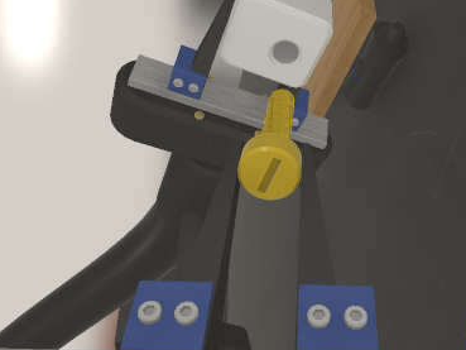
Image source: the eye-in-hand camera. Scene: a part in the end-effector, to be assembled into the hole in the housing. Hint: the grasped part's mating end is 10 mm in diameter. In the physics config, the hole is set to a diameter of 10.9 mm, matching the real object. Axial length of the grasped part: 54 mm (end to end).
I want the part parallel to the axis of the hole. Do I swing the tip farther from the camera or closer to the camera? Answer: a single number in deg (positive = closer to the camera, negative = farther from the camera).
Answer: +14
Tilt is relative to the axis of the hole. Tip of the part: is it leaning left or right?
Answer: Right.
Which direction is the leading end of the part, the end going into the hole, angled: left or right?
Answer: right
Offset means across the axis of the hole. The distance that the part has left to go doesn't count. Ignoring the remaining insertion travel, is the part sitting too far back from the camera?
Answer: Yes.
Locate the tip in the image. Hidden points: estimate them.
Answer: (282, 100)
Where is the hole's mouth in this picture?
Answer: (285, 54)
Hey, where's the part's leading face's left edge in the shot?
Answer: (269, 99)
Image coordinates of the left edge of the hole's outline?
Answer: (272, 53)
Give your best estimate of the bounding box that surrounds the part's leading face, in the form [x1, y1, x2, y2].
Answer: [269, 88, 294, 111]
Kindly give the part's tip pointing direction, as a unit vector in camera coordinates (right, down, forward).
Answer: [0.04, -0.52, 0.85]
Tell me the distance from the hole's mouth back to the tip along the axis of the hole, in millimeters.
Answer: 20.3
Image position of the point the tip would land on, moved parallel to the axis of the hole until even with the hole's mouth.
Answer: (284, 69)
